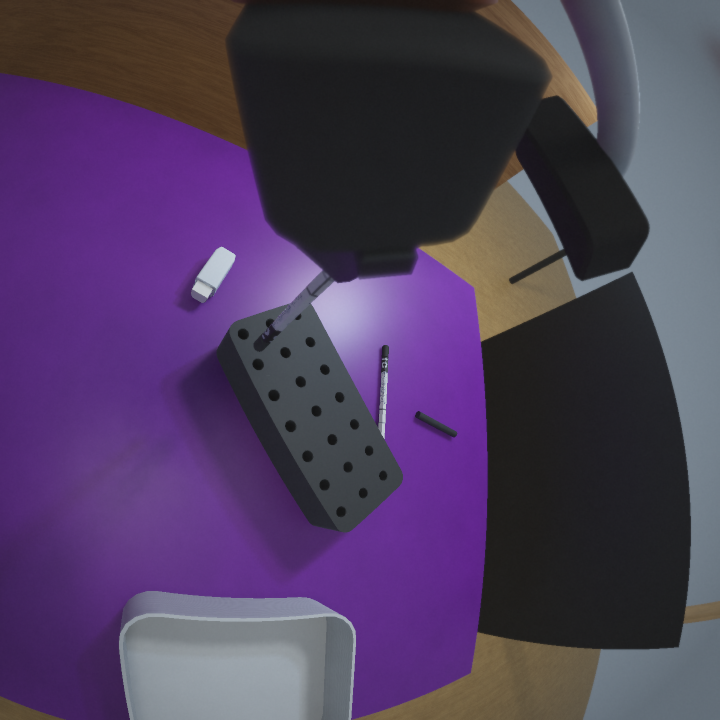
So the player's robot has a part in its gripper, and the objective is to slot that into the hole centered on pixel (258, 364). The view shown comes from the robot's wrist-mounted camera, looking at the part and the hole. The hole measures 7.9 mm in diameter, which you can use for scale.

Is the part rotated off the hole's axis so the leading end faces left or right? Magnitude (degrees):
left, 0.5 deg
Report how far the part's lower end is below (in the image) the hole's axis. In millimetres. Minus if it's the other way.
-1.8
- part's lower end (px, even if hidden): [258, 346]
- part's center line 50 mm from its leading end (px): [292, 311]
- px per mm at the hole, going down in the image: 1.4
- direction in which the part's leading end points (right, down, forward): [-0.59, 0.31, 0.75]
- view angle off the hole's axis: 26.2 deg
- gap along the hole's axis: 24.4 mm
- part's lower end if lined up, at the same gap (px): [270, 352]
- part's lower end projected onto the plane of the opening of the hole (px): [247, 359]
